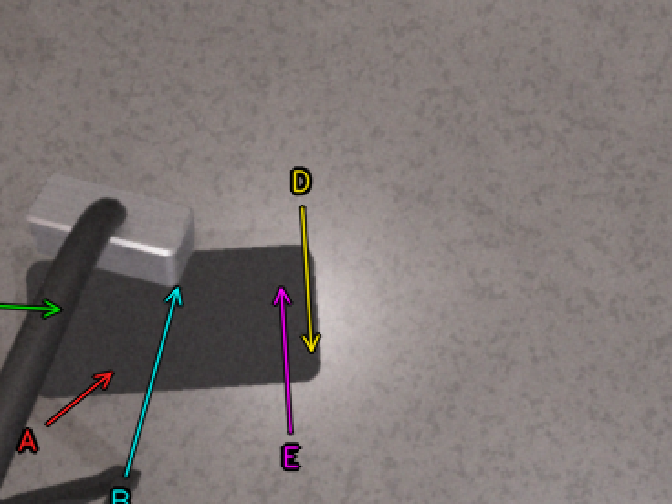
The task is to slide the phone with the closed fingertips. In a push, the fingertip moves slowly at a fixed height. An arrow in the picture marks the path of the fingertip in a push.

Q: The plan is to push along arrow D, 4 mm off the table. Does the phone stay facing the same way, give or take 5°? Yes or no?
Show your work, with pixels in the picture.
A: The push goes from (302, 207) to (311, 350).
In the picture, it goes mostly down.
The center of mass is at (175, 321).
The push's line passes right of the center of mass.
Pushing down, right of the center of mass, turns it clockwise.
Answer: No
